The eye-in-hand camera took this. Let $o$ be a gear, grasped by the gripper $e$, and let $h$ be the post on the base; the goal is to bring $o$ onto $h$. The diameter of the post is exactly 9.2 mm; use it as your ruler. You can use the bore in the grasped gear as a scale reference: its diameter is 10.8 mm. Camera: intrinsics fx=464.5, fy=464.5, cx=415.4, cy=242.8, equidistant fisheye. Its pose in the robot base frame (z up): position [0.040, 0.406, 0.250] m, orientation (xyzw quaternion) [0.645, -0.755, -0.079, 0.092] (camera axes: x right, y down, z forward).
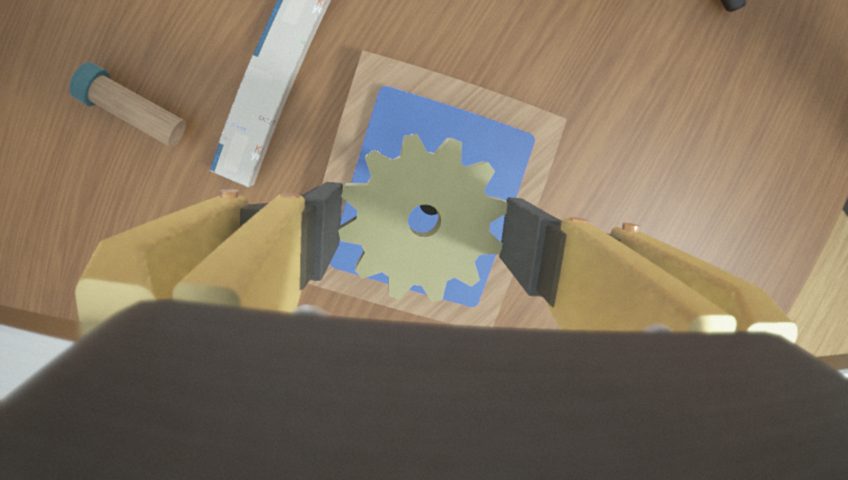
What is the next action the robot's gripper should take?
Swing the gear's back end 3° left, pivoting on its leading end. Move the gear 4.2 mm right and 2.6 mm up in the image. Then guide it straight on.
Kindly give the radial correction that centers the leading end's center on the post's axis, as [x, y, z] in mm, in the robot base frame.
[1.9, -4.5, 0.0]
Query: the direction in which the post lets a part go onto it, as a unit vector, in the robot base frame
[0.00, 0.00, -1.00]
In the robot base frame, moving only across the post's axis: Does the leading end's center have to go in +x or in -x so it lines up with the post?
+x
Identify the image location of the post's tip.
[431, 203]
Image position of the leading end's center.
[422, 216]
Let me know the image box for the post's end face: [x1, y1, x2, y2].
[419, 190, 444, 215]
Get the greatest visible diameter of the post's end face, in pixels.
25 px
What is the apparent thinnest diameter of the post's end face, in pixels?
24 px
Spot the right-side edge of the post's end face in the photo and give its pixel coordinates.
[444, 202]
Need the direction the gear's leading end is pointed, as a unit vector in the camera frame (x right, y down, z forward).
[-0.09, -0.23, 0.97]
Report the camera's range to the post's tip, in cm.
17.0 cm
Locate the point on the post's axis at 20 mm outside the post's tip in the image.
[436, 212]
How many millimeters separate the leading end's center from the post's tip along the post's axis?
Can't tell exactly from nearly end-on: roughly 2 to 20 mm. A look from the side would help.
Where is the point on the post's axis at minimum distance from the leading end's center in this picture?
[434, 209]
